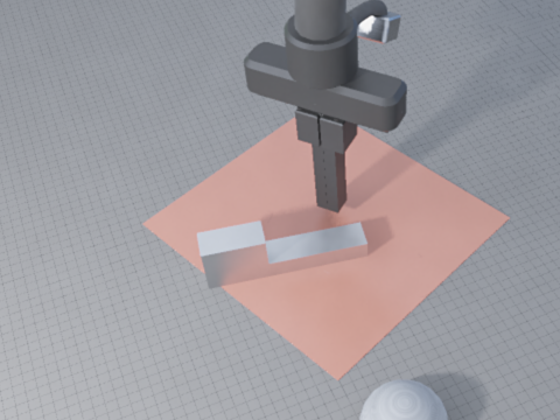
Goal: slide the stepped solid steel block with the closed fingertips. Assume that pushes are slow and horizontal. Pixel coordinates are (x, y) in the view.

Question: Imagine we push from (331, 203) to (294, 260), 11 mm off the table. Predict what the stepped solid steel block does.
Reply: It slides, and turns clockwise by about 30° (seen from above).
